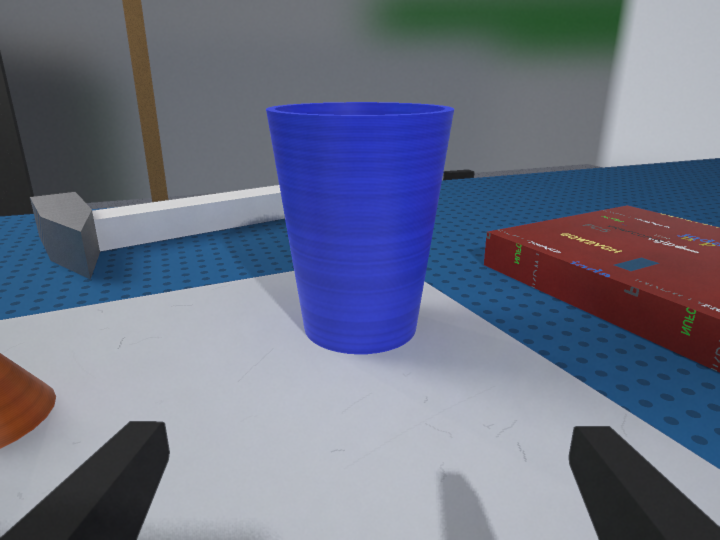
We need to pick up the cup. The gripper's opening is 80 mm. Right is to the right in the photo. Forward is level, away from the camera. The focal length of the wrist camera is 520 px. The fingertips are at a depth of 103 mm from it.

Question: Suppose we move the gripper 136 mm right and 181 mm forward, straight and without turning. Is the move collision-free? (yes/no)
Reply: yes
